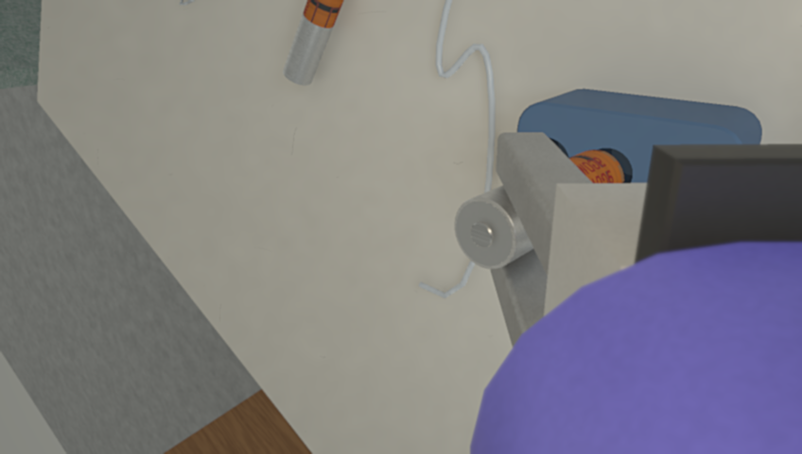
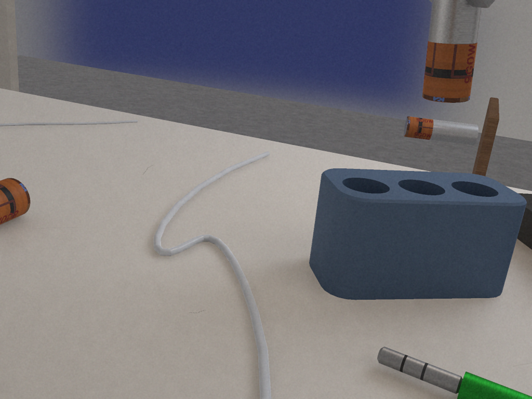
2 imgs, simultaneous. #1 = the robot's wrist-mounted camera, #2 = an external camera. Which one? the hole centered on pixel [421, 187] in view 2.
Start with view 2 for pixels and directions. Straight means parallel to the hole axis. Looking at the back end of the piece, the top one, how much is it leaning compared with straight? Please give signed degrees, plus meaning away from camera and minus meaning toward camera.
-3°
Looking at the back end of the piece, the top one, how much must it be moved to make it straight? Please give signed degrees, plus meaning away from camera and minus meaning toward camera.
+3°
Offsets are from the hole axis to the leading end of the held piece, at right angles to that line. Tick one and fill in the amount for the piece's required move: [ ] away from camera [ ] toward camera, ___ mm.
Toward camera, 12 mm
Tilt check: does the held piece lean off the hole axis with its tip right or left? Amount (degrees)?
right, 5°
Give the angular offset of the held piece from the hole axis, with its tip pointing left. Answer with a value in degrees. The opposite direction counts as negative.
-5
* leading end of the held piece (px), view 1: [595, 178]
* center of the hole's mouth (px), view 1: [606, 172]
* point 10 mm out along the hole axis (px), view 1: [598, 178]
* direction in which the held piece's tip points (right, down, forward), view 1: [0.68, -0.28, 0.68]
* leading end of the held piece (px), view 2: [445, 98]
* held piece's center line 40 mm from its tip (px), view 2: [456, 6]
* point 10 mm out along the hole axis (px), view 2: [425, 166]
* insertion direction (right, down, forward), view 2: [-0.10, 0.93, 0.34]
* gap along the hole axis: 40 mm
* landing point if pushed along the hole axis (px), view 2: [428, 180]
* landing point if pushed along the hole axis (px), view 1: [629, 154]
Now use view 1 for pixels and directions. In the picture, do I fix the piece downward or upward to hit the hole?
Fix it downward in the picture.
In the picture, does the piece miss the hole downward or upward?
It misses upward in the picture.
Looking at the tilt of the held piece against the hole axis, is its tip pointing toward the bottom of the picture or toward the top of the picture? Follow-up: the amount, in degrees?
0°
